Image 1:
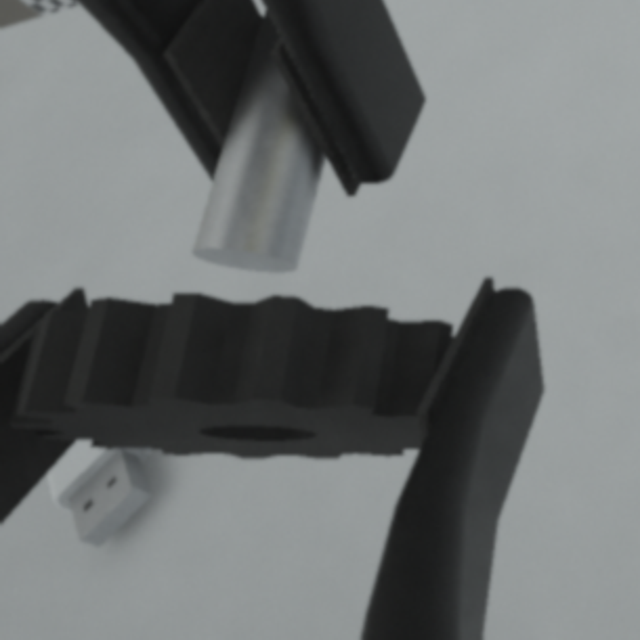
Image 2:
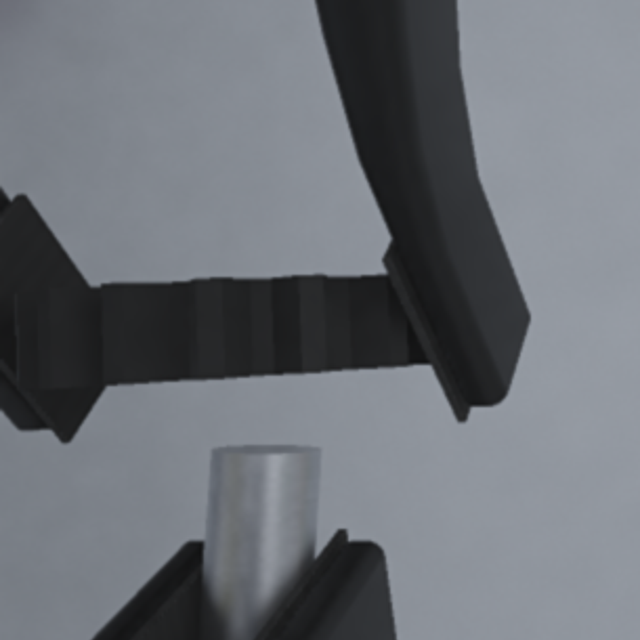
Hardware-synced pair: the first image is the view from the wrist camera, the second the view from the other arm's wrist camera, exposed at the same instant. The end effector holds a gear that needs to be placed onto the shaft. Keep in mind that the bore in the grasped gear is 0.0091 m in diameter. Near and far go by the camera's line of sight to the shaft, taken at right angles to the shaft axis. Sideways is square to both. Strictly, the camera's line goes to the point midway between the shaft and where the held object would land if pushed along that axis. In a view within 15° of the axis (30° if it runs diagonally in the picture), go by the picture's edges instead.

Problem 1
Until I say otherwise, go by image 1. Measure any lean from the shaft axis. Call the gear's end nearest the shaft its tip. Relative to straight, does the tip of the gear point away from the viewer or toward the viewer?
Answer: away
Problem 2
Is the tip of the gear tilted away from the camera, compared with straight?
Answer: Yes
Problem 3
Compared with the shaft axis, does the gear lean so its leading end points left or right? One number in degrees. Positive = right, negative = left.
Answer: -4
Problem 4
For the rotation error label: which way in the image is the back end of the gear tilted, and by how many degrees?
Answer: Right, 4°
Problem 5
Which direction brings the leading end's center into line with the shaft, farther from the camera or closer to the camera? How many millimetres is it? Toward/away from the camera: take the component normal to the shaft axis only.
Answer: 2 mm closer
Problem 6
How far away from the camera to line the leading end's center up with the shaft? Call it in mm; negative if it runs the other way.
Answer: -2
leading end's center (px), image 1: [275, 342]
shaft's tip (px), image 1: [245, 260]
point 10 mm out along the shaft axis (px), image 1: [211, 379]
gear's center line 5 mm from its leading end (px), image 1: [264, 402]
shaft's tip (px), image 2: [267, 449]
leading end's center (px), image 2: [262, 373]
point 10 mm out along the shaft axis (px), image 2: [275, 330]
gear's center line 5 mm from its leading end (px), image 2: [260, 316]
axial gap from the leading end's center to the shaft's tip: 6 mm
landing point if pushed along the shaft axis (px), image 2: [257, 444]
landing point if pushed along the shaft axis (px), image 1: [294, 272]
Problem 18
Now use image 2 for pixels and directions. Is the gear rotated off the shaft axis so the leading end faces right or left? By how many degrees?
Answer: 5 deg right
